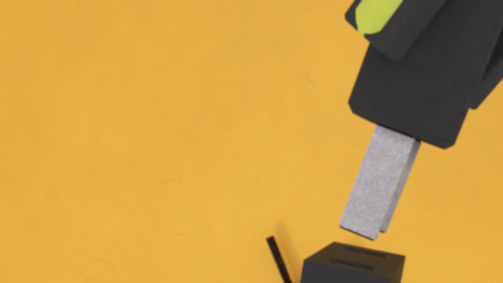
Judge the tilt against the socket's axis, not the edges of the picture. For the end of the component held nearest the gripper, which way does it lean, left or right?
right
